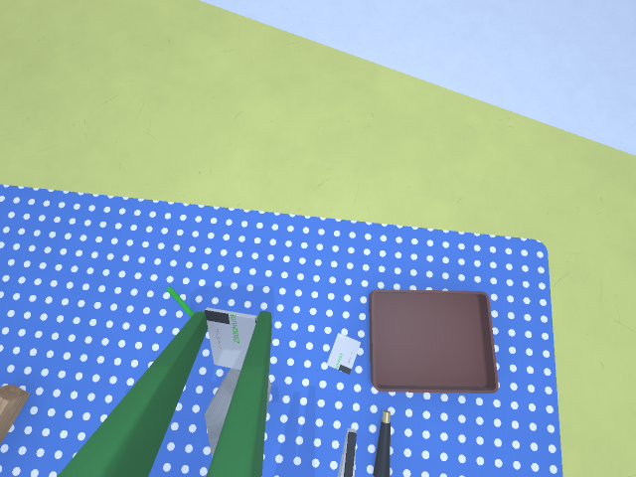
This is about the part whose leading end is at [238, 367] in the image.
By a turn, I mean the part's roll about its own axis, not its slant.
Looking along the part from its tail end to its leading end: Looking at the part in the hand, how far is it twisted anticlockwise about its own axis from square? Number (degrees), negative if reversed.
-14
